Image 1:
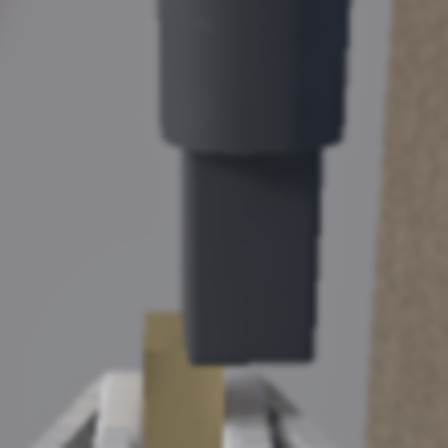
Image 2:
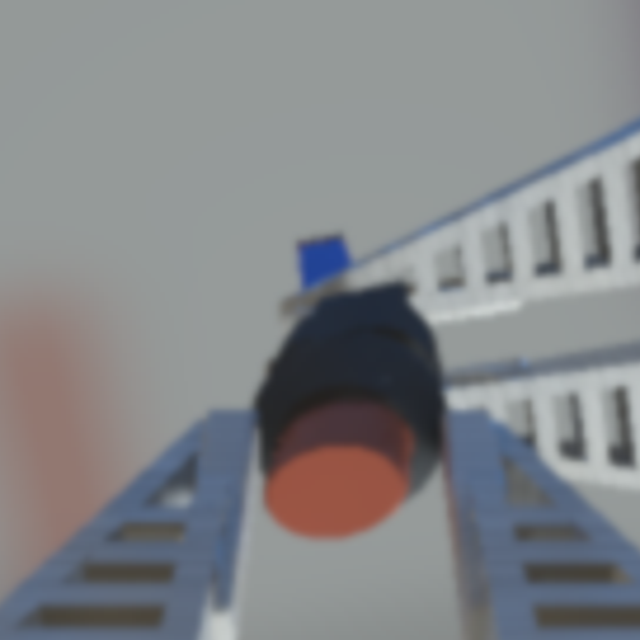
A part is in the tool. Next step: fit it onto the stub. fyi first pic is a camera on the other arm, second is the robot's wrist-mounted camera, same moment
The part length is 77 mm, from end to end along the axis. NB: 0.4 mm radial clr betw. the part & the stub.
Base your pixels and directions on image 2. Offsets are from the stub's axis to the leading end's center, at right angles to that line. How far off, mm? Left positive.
-3.2 mm
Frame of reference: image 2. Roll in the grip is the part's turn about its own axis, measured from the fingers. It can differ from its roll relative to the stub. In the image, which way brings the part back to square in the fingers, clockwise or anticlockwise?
clockwise
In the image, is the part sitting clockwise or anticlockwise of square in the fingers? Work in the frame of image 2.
anticlockwise
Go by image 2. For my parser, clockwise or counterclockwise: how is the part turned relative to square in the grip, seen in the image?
counterclockwise
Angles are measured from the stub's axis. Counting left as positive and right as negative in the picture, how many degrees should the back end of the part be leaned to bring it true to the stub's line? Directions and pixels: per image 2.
-6°
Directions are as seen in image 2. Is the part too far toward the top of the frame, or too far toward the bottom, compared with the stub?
Too far toward the top
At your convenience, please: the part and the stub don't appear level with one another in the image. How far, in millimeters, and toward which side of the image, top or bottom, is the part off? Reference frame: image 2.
Toward the top, 7.9 mm
